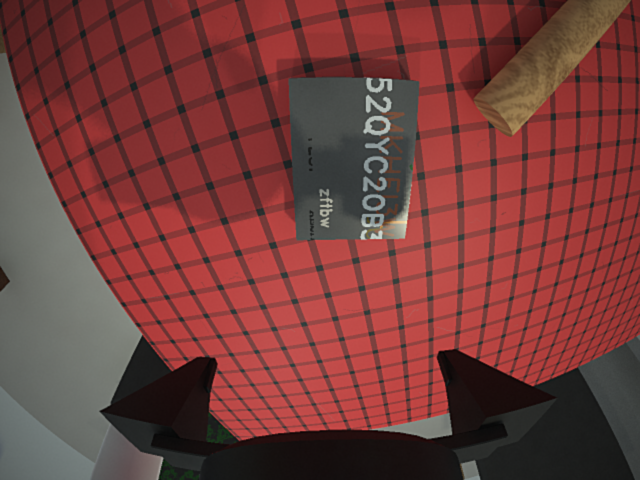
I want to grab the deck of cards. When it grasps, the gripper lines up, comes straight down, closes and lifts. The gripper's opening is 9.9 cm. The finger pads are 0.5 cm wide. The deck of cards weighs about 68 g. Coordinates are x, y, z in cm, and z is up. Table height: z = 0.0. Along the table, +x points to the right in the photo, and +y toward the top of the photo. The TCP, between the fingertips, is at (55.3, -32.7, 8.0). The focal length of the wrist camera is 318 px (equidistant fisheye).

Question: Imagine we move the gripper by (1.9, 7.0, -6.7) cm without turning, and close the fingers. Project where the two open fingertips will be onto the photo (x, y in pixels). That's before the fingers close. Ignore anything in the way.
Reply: (264, 158) and (456, 156)

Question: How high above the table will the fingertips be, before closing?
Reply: 1.3 cm

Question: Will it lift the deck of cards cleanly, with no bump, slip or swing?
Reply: Yes
